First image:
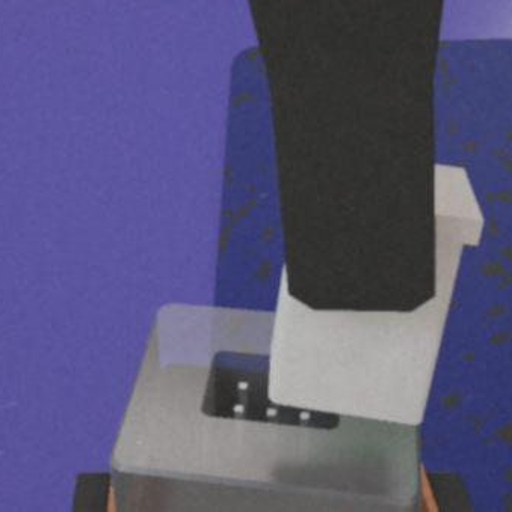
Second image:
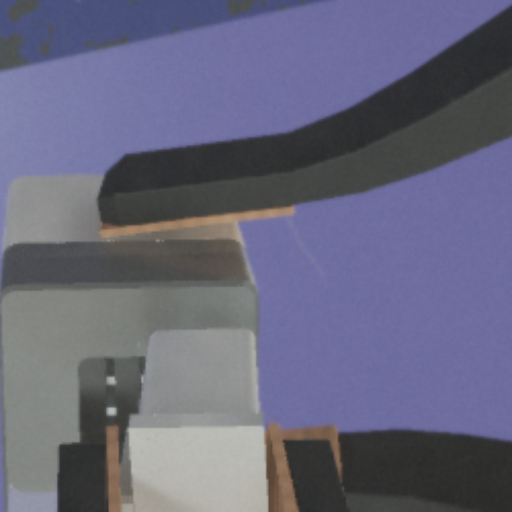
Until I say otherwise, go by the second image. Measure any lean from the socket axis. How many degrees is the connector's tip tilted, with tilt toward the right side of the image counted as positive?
6°

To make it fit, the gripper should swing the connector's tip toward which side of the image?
Left

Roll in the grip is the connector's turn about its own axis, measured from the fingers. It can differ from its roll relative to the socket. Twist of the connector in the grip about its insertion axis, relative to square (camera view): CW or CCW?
CCW

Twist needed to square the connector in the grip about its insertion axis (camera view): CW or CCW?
CW

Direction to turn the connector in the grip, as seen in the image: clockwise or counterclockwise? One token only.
clockwise

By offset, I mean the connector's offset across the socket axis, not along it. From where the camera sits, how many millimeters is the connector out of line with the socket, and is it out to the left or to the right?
6.6 mm, to the right

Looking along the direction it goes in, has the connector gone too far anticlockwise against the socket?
Yes

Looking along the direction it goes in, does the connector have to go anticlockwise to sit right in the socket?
No

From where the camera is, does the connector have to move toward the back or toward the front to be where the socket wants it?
back

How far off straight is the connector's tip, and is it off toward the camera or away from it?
7°, away from the camera

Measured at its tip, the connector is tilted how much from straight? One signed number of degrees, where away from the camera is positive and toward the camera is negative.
+7°
